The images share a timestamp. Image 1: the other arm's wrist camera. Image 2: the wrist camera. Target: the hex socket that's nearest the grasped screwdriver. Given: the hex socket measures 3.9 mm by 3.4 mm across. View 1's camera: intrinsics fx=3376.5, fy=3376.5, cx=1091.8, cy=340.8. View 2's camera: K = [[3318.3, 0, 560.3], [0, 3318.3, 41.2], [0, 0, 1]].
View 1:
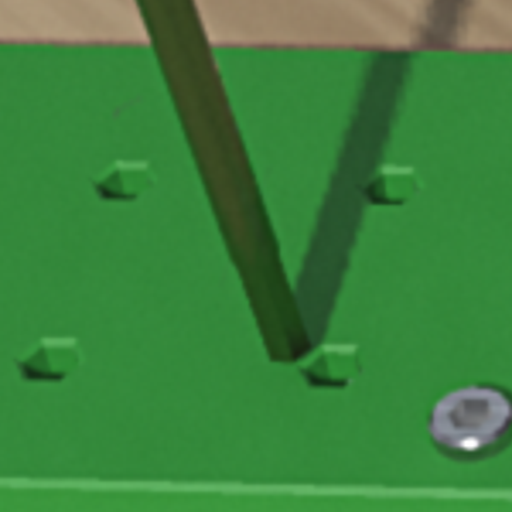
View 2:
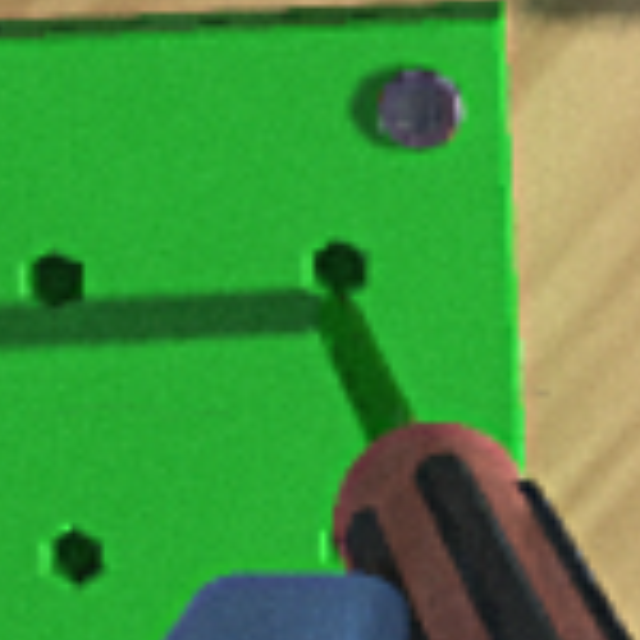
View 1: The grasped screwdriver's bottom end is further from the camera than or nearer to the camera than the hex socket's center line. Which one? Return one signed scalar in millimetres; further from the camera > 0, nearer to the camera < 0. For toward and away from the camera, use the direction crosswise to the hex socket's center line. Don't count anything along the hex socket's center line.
1.0
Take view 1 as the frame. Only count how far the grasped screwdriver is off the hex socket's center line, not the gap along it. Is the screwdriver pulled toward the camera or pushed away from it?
pushed
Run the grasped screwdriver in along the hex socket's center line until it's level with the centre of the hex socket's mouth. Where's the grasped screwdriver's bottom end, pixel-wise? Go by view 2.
[338, 309]
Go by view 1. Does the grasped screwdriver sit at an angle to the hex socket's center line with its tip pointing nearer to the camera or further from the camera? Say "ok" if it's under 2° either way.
further
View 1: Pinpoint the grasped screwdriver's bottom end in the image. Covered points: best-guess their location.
[288, 347]
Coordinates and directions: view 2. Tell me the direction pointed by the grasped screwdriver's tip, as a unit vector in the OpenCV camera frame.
[-0.18, -0.17, 0.97]
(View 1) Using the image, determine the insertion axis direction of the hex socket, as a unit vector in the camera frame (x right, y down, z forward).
[0.02, 0.74, 0.67]
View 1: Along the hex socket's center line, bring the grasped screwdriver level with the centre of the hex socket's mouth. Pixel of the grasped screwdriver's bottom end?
[292, 364]
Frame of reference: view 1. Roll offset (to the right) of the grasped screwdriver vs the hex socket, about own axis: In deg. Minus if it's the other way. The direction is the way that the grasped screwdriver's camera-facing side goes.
-2
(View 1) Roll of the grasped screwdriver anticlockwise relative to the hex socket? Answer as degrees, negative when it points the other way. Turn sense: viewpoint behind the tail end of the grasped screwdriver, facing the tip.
-2
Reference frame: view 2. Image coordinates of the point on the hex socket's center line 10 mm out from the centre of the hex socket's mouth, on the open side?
[325, 310]
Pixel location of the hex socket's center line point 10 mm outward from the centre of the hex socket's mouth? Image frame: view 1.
[305, 249]
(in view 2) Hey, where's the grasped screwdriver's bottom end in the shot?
[337, 315]
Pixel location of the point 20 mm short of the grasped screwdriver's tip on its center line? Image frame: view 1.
[217, 147]
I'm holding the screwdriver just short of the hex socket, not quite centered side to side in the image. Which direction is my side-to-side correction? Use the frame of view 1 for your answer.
Rightward.
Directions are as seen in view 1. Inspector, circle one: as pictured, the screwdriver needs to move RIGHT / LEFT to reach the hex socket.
Right
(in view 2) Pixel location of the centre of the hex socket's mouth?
[336, 269]
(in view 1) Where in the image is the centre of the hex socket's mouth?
[332, 365]
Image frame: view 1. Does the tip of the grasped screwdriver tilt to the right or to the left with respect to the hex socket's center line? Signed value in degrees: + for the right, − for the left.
4
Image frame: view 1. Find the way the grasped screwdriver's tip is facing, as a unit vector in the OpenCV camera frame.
[0.02, 0.60, 0.80]
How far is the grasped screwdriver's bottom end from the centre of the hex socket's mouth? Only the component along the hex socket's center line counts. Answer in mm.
1.5 mm
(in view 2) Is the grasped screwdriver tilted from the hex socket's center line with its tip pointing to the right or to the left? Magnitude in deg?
10° left
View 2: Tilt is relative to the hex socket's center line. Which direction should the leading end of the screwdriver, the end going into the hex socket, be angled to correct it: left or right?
right
